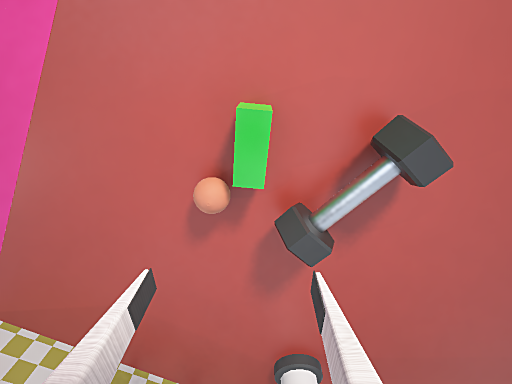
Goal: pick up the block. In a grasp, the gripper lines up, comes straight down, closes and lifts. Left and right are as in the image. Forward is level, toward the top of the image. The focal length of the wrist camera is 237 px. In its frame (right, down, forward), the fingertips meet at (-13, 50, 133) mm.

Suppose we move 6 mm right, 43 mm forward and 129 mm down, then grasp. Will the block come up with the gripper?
Yes

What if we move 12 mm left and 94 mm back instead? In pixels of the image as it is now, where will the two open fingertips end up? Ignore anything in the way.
(162, 369) and (281, 372)

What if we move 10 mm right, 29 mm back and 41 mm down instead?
(196, 264) and (311, 266)
